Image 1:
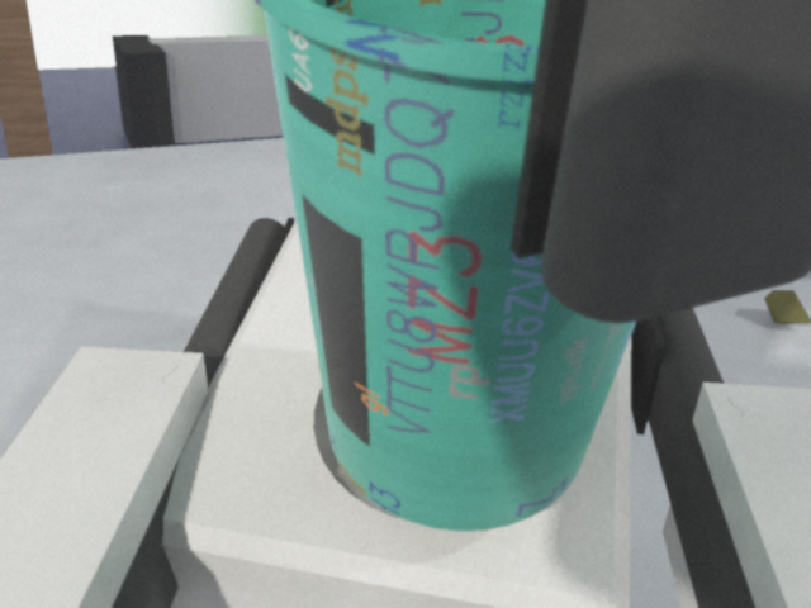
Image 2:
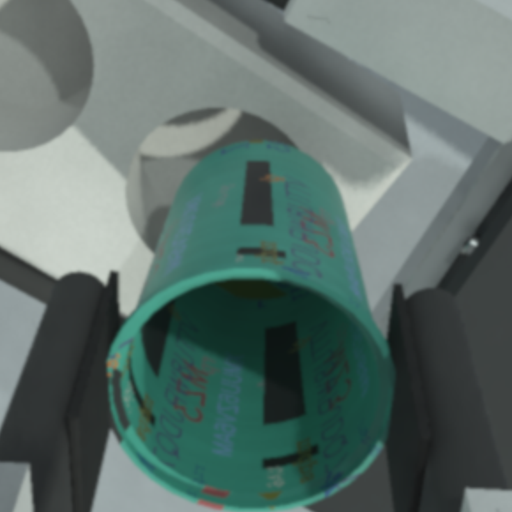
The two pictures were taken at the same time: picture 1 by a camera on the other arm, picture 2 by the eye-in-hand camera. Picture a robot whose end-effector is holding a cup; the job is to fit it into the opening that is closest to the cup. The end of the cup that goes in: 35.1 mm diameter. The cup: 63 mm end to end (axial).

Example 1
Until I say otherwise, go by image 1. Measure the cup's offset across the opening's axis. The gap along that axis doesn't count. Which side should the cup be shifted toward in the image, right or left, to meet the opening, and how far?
Left, 2.3 mm
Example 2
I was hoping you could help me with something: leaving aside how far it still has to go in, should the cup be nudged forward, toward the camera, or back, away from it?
back
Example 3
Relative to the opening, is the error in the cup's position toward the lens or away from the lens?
Toward the lens
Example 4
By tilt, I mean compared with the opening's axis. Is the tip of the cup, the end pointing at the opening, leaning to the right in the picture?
No
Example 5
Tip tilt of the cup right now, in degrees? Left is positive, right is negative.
+3°
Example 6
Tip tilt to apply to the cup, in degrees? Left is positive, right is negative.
-3°
